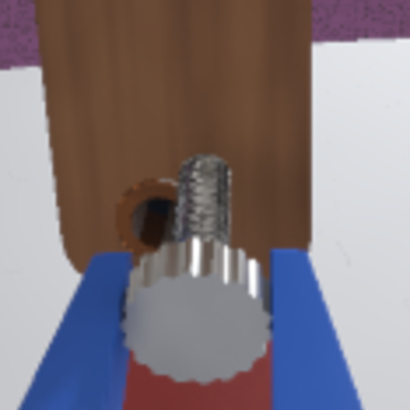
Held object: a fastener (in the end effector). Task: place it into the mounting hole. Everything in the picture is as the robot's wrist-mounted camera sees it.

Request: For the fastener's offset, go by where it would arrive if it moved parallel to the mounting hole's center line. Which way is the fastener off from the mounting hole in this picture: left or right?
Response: right
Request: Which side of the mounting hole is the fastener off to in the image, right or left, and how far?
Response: Right, 5.5 mm
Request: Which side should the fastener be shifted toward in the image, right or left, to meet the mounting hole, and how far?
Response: Left, 5.5 mm
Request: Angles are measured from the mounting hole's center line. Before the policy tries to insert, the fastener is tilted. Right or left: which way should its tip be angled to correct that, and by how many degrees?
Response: Right, 3 degrees
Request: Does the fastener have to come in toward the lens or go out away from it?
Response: out
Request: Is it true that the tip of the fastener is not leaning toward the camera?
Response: No
